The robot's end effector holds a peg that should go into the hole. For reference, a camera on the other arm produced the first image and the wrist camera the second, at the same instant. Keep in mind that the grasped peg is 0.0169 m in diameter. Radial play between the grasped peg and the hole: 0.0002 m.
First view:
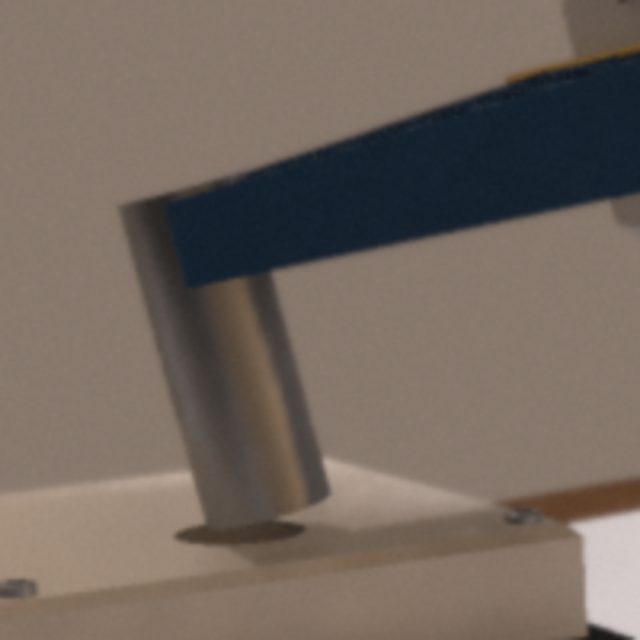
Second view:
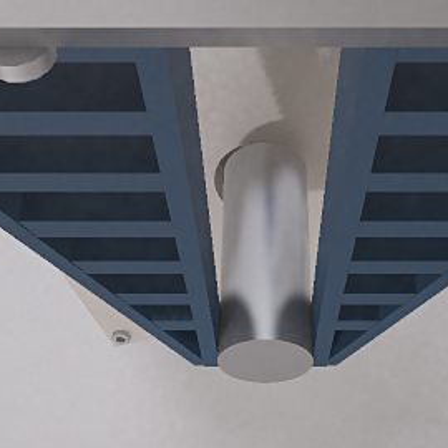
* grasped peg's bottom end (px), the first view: (268, 509)
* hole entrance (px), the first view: (239, 532)
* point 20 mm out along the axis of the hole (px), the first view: (231, 380)
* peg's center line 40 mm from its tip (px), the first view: (186, 210)
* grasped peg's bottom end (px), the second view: (265, 174)
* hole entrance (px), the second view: (255, 181)
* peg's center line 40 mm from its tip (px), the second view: (265, 348)
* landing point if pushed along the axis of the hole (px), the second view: (264, 165)
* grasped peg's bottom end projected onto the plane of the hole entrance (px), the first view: (270, 532)
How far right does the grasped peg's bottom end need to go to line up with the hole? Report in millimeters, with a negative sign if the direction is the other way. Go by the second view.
-2.2
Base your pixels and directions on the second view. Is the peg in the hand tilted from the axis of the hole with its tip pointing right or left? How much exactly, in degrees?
right, 3 deg
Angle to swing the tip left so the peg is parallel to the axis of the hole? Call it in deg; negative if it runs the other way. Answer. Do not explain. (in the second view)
3
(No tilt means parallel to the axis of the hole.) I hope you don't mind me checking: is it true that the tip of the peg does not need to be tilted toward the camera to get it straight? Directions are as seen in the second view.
Yes
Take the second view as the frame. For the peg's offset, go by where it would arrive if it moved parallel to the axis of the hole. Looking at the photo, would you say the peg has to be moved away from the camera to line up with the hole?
Yes
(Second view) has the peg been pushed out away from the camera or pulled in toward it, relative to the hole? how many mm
pulled in toward the camera, 3.6 mm
